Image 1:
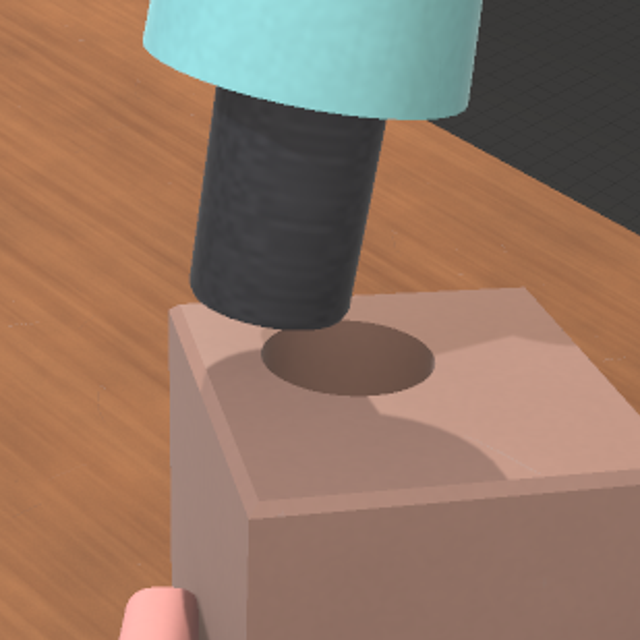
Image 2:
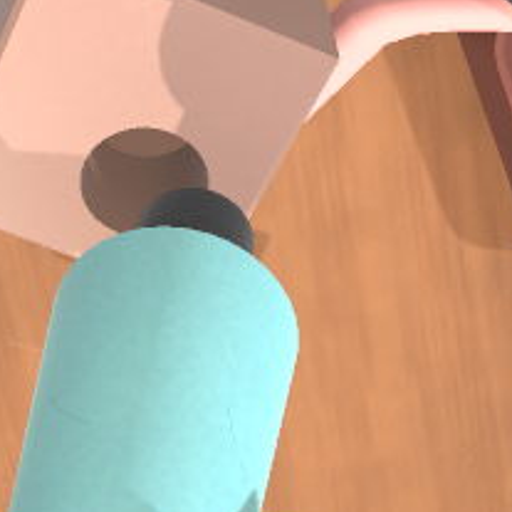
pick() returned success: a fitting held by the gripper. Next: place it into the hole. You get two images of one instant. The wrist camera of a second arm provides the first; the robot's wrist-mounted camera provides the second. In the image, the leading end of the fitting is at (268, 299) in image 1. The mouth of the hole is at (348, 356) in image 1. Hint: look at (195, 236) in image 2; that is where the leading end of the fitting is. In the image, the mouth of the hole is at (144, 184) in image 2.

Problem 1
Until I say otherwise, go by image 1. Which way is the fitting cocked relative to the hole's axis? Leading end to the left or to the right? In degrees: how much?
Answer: left, 7°
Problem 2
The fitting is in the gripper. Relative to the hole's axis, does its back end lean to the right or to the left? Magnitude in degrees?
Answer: right, 7°
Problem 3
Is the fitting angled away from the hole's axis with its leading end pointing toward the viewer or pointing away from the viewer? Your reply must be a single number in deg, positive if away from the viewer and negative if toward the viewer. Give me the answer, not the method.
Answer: -3
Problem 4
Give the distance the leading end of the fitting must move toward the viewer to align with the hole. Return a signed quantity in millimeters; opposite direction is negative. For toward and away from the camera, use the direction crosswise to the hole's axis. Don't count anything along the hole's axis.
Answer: -1
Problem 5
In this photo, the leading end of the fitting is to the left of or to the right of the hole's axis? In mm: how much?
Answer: left, 6 mm
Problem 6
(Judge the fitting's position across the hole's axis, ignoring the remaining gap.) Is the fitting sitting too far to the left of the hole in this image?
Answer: Yes
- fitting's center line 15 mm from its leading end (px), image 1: (304, 87)
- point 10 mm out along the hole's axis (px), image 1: (356, 225)
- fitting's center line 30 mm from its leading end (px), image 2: (150, 436)
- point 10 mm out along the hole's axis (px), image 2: (142, 240)
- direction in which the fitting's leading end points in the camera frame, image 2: [0.15, -0.47, 0.87]
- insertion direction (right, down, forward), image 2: [0.02, -0.51, 0.86]
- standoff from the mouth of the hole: 4 mm
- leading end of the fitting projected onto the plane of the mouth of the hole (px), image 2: (194, 211)
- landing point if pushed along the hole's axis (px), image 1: (267, 355)
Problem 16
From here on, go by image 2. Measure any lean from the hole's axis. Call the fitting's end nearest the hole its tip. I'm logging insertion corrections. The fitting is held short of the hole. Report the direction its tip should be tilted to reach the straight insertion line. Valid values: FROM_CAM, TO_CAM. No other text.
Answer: TO_CAM
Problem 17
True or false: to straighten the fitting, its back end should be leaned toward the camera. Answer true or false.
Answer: false
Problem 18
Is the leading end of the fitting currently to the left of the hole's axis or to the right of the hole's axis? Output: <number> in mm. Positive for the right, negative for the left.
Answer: 5
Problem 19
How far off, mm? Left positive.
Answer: -5 mm
